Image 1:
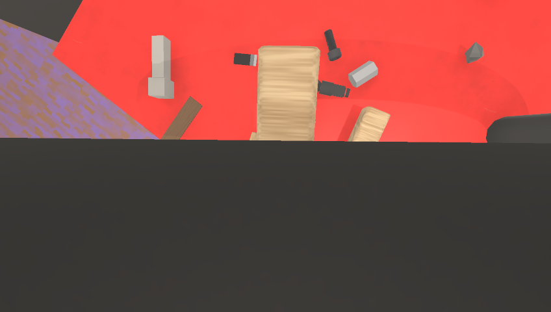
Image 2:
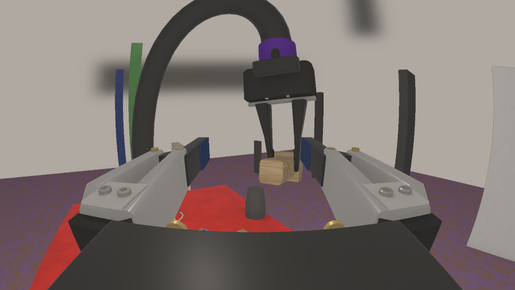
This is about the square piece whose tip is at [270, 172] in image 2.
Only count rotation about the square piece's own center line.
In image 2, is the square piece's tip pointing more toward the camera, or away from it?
toward

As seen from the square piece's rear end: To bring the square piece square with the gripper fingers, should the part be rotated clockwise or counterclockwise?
clockwise

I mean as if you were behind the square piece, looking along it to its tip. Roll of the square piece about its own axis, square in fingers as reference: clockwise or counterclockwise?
counterclockwise
